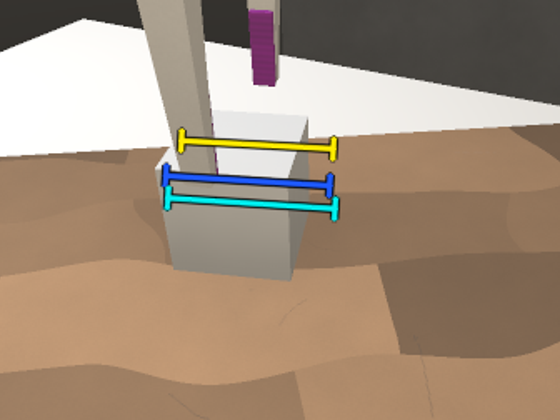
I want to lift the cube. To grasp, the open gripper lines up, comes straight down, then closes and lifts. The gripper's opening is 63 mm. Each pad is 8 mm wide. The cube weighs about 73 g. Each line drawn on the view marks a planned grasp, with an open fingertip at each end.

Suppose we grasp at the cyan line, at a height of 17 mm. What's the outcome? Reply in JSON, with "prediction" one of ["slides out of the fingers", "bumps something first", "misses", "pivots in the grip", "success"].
{"prediction": "success"}
